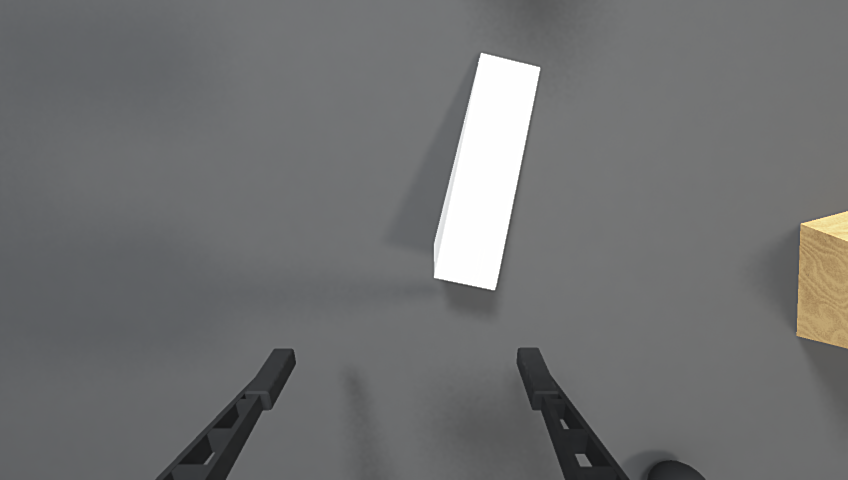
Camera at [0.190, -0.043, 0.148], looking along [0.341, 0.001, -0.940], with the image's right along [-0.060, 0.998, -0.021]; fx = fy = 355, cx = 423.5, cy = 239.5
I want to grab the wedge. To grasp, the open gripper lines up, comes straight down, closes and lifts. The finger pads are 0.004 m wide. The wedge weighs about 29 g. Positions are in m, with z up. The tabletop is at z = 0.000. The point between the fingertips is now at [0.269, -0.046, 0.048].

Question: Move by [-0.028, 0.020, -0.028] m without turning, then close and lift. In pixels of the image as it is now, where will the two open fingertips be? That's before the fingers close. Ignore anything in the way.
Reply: [369, 252] and [564, 250]

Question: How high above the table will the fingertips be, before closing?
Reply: 0.020 m

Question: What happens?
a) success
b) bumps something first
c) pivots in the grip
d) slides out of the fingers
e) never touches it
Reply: a
